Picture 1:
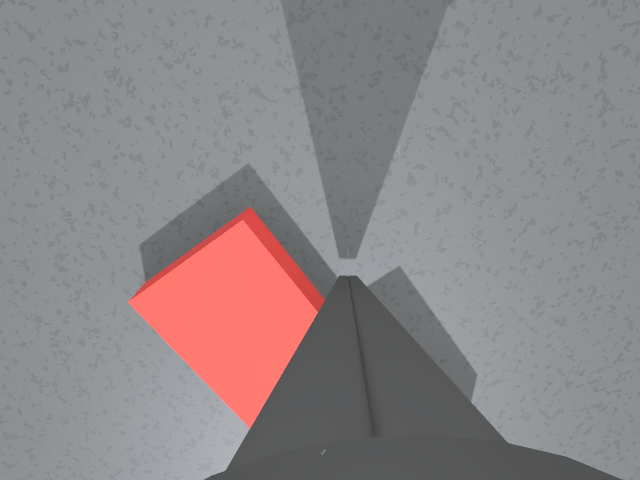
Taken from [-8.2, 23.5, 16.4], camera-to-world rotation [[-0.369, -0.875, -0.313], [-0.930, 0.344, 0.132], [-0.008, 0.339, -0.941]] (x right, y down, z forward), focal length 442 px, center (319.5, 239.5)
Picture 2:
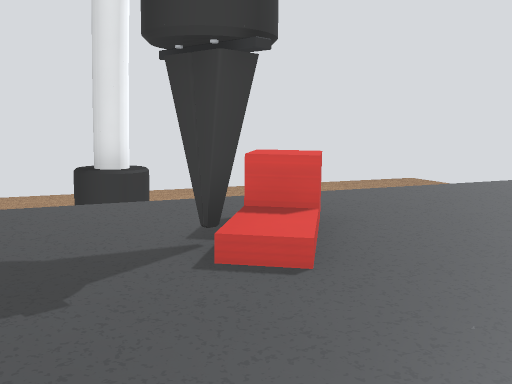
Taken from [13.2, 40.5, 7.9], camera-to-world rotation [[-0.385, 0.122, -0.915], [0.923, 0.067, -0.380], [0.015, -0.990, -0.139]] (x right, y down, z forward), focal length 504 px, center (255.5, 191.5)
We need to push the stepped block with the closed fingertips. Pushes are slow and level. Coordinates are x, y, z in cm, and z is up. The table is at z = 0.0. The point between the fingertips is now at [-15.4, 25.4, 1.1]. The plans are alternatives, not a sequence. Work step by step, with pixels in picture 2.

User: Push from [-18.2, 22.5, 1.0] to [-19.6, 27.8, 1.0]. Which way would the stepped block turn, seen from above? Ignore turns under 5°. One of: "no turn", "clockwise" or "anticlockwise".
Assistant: Center of mass: [281, 199]
Path: [193, 218] to [268, 221]
Looking along the push, its line passes 2.3 cm right of the center of mass.
Pushing on the right turns it counterclockwise.
Answer: anticlockwise

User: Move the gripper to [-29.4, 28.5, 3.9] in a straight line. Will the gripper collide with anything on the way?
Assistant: Path of the gripper's tip: [209, 226] to [316, 168]
Height above the table: 1.1 cm to 3.9 cm
After 1.8 cm, a finger hits the stepped block at [235, 213].
Answer: Yes

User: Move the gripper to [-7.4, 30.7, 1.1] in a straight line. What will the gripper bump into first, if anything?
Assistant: Path of the gripper's tip: [209, 226] to [230, 268]
Height above the table: 1.1 cm to 1.1 cm
After 2.1 cm, a finger hits the stepped block at [224, 223].
Answer: The stepped block

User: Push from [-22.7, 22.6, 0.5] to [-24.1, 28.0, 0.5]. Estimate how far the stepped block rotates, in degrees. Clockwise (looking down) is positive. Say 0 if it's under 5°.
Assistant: Center of mass: [281, 199]
Path: [221, 213] to [291, 216]
Looking along the push, its line passes 2.1 cm left of the center of mass.
Pushing on the left turns it clockwise.
Answer: 29

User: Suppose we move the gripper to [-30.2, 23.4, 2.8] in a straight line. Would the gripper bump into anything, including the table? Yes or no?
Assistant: Path of the gripper's tip: [209, 226] to [265, 177]
Height above the table: 1.1 cm to 2.8 cm
After 4.8 cm, a finger hits the stepped block at [245, 153].
Answer: Yes
